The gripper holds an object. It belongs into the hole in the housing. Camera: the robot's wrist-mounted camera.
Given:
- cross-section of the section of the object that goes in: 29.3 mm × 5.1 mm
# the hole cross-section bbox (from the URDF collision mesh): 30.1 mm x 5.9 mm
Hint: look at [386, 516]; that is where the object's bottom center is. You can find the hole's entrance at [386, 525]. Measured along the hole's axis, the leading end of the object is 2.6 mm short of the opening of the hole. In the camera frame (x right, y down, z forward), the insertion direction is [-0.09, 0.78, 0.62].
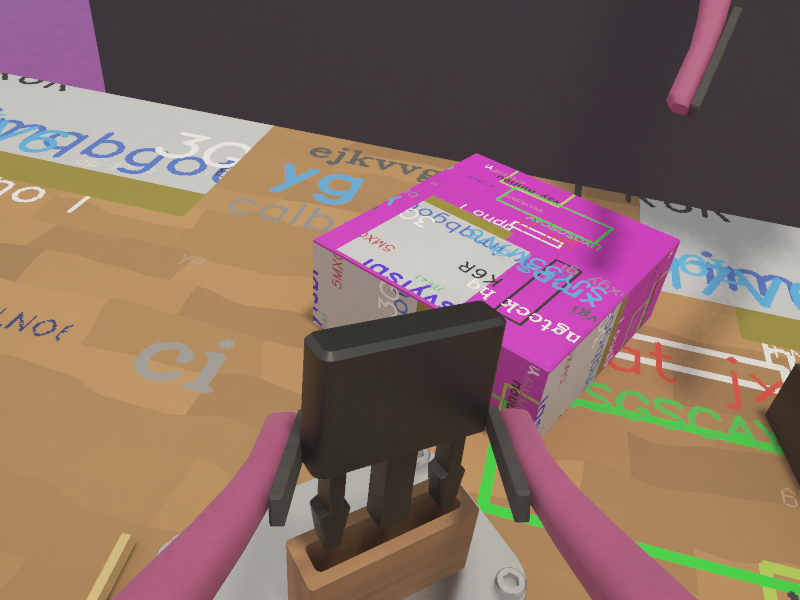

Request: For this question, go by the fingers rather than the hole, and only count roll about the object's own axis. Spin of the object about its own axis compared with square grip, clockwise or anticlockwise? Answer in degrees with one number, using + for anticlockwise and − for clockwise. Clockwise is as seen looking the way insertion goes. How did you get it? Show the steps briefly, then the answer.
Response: Across its bottom, its midline runs from [319, 540] to [447, 495]
Square in the fingers, that would run from [313, 511] to [459, 521]
So it's rolled about 29° anticlockwise
Answer: 29
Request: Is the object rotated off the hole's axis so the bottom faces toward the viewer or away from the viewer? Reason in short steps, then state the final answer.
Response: If it were straight, the object would be seen about 35° from end-on
It's seen about 46° from end-on
Its top leans 46 - 35 = 11° away from the viewer, so its bottom points toward the viewer
Answer: Toward
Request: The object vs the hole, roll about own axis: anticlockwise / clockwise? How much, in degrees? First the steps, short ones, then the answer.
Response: Across its bottom, its midline runs from [319, 540] to [447, 495]
Matched to the hole, that would run from [320, 541] to [446, 494]
So it's rolled about 1° clockwise
Answer: 1° clockwise
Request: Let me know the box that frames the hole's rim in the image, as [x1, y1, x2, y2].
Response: [303, 483, 463, 574]
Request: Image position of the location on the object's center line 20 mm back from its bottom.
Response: [398, 428]
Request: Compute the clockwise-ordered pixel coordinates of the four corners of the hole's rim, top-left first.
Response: [303, 546], [446, 483], [463, 506], [317, 574]
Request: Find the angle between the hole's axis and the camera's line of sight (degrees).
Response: 34
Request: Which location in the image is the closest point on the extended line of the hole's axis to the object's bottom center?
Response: [387, 517]
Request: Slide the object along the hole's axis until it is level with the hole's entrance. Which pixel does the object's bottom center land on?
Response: [385, 525]
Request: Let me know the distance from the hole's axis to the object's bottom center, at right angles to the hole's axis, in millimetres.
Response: 0.1
